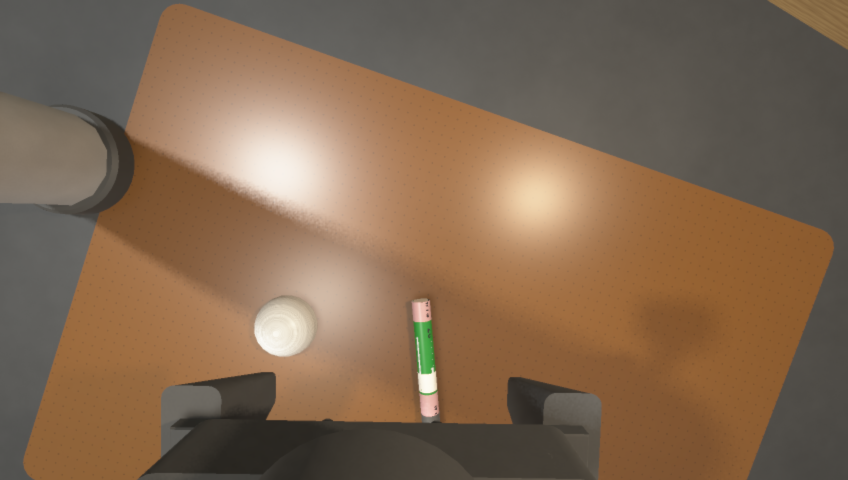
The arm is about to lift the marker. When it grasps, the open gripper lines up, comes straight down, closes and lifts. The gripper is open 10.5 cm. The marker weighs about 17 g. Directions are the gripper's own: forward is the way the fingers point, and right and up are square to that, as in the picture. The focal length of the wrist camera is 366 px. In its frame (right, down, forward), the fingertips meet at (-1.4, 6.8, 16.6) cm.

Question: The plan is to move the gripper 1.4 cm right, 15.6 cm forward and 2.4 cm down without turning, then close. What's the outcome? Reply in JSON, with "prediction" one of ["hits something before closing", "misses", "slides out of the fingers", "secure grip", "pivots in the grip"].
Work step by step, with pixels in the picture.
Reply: Open fingertips: (360, 336) and (479, 339)
Their height above the table: 0.7 cm
Way in: clear.
The fingers overlap it by 0.9 cm from their tips.
Width at the pads: 1.7 cm
Once gripped, the pads press on it head-on.
Weight: about 17 g
Center of mass: (427, 379), 3.7 cm horizontally from the middle of where it's gripped
The pads can hold that.
Answer: {"prediction": "secure grip"}
